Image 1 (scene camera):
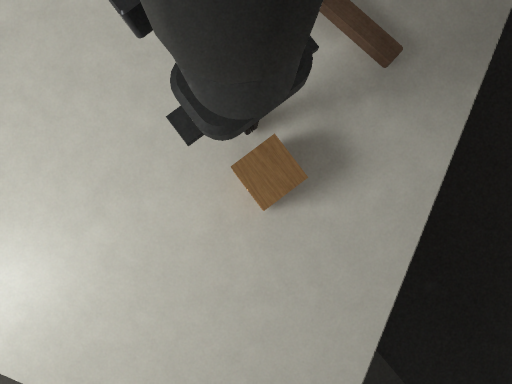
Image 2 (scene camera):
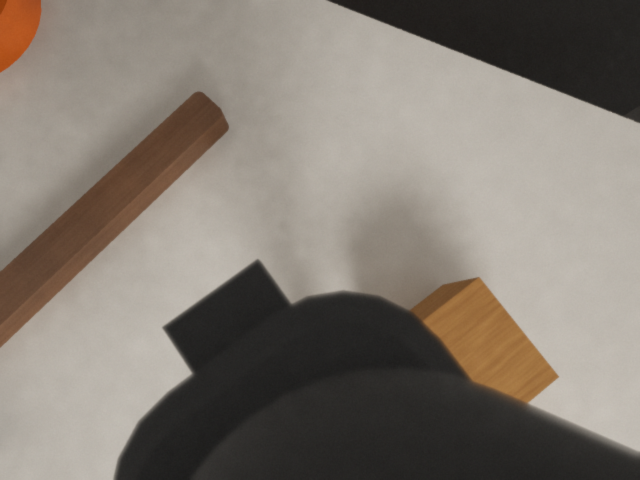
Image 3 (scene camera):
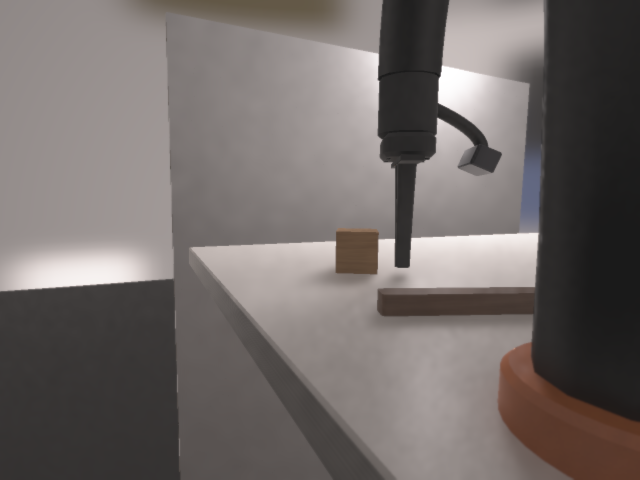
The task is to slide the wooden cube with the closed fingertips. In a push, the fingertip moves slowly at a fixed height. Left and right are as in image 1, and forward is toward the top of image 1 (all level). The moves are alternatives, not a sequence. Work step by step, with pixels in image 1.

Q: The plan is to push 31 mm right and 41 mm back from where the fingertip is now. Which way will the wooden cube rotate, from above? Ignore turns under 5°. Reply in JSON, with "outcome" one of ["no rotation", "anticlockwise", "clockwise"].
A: Center of mass: (268, 174)
Path: (247, 125) to (278, 166)
Looking along the push, its line passes 14 mm left of the center of mass.
Pushing on the left turns it clockwise.
Answer: {"outcome": "clockwise"}

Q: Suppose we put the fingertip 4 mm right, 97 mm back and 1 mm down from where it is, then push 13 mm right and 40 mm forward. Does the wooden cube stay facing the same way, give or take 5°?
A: Center of mass: (268, 174)
Path: (251, 224) to (265, 183)
The line of the push goes through the center of mass.
The fingertip meets that side 34° from head-on, so it slides along it, and the force ends up right of the center of mass.
That turns it counterclockwise.
Answer: No

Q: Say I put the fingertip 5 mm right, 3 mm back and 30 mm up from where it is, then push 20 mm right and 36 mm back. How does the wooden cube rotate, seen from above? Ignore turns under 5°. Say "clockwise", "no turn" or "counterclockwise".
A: Center of mass: (268, 174)
Path: (252, 120) to (274, 160)
Looking along the push, its line passes 10 mm left of the center of mass.
Pushing on the left turns it clockwise.
Answer: clockwise

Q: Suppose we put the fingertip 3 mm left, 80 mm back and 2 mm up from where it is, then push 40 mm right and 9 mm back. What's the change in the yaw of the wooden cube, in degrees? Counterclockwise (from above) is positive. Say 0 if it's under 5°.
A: Center of mass: (268, 174)
Path: (243, 206) to (285, 215)
Looking along the push, its line passes 34 mm right of the center of mass.
Pushing on the right turns it counterclockwise.
Answer: 32

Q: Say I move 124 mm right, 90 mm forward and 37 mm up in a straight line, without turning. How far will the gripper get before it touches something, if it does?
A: Path of the gripper's tip: (247, 125) to (385, 16)
Height above the table: 8 mm to 45 mm
Nothing is in the way.
Answer: All the way

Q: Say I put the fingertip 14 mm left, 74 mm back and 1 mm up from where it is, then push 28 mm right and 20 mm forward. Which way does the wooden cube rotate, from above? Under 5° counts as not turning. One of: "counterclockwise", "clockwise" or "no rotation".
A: Center of mass: (268, 174)
Path: (233, 201) to (261, 180)
The line of the push goes through the center of mass.
That leaves almost no lever to turn it.
Answer: no rotation
